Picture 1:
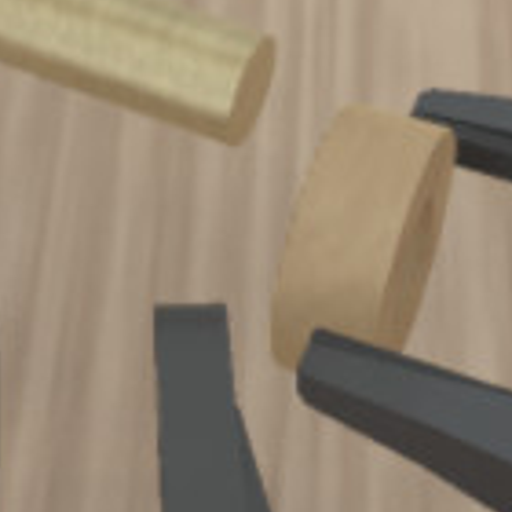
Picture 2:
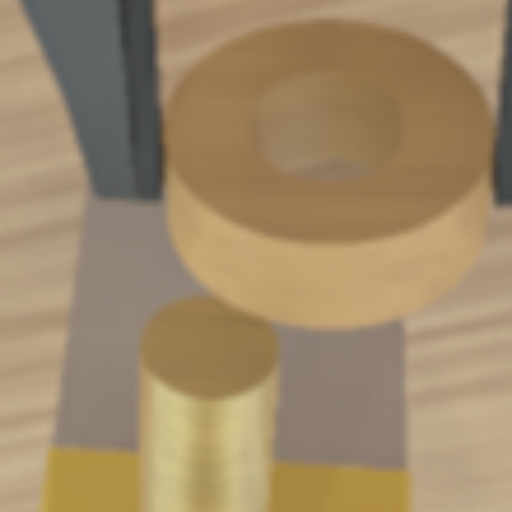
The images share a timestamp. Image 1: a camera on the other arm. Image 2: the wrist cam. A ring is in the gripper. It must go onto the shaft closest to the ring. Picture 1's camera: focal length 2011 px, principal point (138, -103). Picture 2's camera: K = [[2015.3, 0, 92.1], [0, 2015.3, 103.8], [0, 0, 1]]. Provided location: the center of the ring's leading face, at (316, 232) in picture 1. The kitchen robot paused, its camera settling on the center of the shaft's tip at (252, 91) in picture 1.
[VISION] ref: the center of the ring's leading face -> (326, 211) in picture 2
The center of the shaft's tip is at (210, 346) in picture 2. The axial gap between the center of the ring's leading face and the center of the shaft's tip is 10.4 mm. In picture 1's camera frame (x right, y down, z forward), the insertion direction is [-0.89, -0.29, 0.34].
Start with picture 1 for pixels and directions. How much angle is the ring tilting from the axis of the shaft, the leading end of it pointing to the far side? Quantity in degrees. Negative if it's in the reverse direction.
-1
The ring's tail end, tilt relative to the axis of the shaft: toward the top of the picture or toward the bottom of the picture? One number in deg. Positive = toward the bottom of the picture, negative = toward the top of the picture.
-3
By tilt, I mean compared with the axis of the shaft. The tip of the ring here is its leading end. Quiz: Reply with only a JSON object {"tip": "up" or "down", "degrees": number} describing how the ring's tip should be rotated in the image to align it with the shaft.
{"tip": "up", "degrees": 3}
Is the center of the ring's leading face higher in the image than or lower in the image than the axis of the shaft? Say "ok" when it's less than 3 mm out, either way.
Lower
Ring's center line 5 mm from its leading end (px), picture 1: (367, 248)
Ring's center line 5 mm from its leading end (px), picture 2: (326, 166)
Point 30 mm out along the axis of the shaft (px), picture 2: (220, 66)
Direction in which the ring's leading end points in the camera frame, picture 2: [0.07, 0.74, 0.67]
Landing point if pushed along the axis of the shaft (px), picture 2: (318, 300)
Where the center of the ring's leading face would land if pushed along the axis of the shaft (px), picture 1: (213, 194)
